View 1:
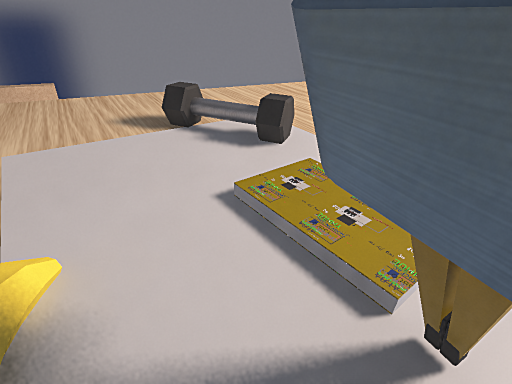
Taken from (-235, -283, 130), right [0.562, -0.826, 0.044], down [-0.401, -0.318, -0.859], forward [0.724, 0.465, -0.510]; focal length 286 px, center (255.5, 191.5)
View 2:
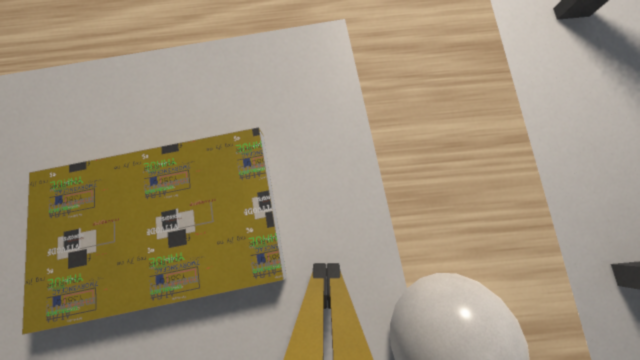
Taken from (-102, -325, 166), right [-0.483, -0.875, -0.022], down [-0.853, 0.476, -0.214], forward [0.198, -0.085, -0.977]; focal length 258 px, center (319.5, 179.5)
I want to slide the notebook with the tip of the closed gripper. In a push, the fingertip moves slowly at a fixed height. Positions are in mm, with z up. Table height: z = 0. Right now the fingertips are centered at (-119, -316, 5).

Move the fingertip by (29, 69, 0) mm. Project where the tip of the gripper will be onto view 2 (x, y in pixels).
(201, 282)

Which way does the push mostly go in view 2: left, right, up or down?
left

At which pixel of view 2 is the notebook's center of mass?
(156, 223)

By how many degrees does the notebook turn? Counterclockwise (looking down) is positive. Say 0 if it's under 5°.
-19
